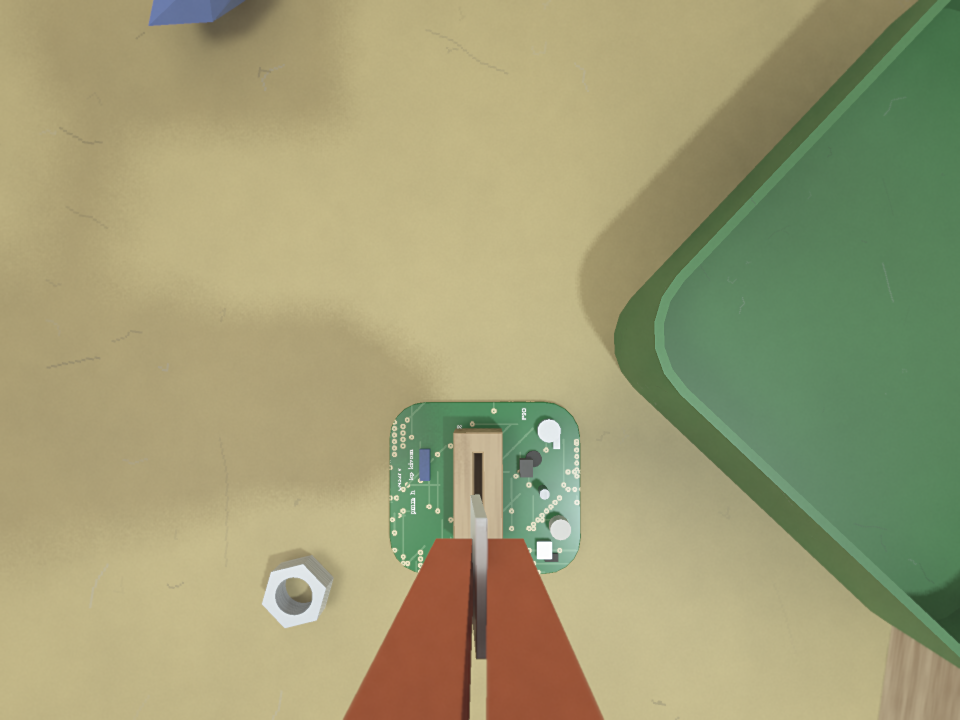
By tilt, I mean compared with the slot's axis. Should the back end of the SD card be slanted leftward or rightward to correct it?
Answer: It should be slanted leftward.

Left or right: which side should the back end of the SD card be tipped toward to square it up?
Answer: Left

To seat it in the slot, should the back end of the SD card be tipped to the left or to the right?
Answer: left

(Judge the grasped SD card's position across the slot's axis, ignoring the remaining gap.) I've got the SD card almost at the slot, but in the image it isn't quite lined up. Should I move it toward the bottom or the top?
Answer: top

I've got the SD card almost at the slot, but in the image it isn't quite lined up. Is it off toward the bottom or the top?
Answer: bottom

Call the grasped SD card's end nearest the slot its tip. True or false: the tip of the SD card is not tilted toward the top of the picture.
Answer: True

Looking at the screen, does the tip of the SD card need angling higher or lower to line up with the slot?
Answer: Higher
